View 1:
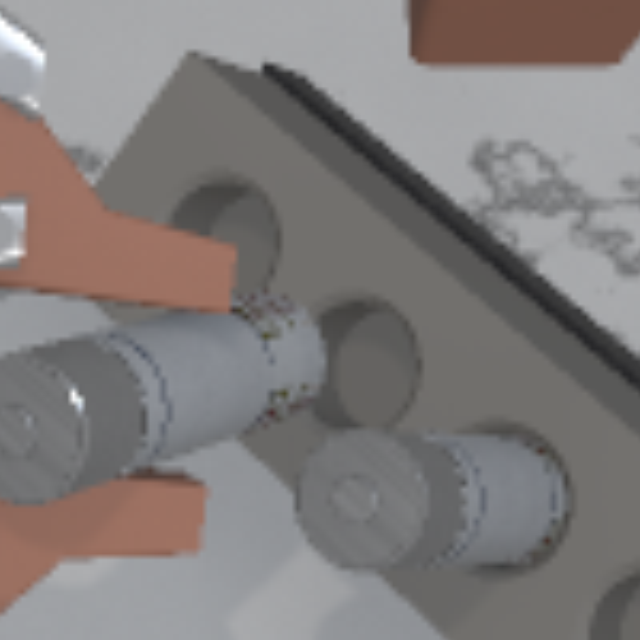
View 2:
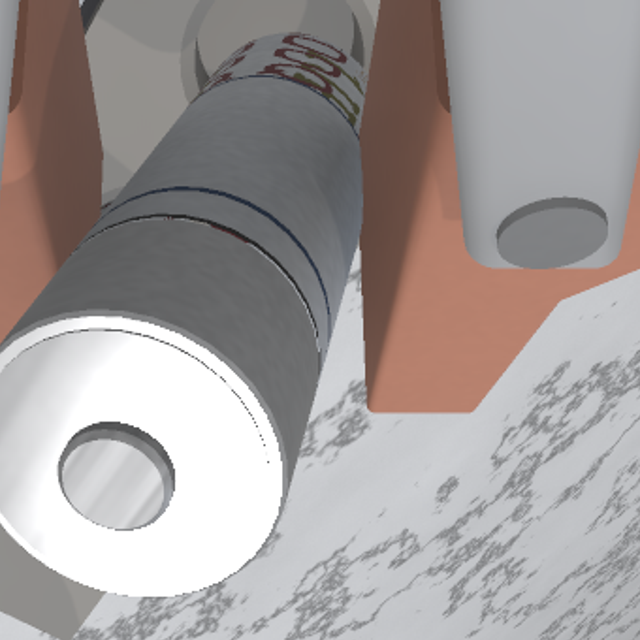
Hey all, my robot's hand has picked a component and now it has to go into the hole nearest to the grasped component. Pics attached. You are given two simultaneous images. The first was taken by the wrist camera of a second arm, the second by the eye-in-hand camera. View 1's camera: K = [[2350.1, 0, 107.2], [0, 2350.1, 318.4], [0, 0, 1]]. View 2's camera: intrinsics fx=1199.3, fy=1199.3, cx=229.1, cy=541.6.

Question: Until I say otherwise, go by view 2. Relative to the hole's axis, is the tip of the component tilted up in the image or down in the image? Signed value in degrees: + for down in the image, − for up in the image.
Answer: 0

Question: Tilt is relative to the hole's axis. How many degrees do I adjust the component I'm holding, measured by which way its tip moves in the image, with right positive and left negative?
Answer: -11°

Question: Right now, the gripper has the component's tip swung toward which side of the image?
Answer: Right

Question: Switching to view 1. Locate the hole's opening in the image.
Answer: [349, 367]

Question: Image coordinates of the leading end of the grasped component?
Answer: [268, 356]

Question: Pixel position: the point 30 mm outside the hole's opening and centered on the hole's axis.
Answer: [231, 353]

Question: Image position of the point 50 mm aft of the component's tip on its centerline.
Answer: [18, 430]

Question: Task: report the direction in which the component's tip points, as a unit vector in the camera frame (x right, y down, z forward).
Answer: [0.52, -0.12, 0.85]

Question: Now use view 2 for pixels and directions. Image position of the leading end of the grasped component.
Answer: [291, 131]

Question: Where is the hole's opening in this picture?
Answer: [279, 64]

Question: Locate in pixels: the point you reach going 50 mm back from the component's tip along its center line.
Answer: [120, 469]

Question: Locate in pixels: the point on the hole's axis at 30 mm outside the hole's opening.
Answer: [294, 167]

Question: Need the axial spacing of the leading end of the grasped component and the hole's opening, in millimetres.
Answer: 21.3 mm

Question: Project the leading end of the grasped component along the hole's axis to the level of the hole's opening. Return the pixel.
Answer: [281, 63]

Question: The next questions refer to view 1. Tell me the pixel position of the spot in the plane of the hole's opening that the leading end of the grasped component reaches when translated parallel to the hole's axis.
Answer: [349, 365]

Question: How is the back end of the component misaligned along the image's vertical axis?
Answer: Tilted down

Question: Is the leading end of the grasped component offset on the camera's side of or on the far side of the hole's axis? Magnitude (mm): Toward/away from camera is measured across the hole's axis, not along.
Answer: far side, 0.1 mm
